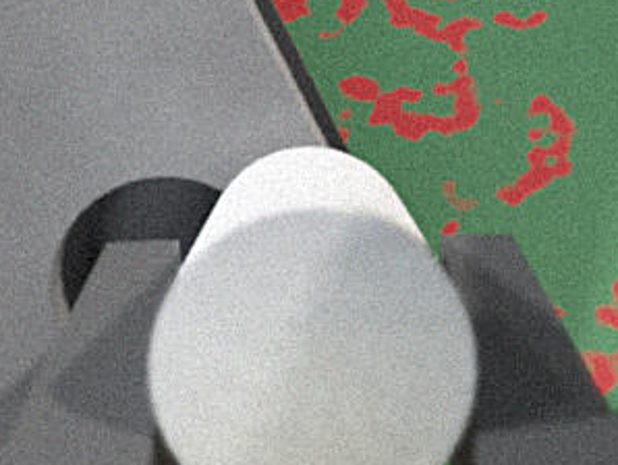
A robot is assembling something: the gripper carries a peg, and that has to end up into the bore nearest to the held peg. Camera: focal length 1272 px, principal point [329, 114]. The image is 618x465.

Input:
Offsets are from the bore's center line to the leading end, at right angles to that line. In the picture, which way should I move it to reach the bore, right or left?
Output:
left
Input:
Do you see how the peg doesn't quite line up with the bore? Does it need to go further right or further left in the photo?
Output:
It needs to go further left.
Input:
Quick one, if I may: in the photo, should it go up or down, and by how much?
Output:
Down, 5.3 mm
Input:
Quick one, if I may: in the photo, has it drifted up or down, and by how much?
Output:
Up, 5.3 mm
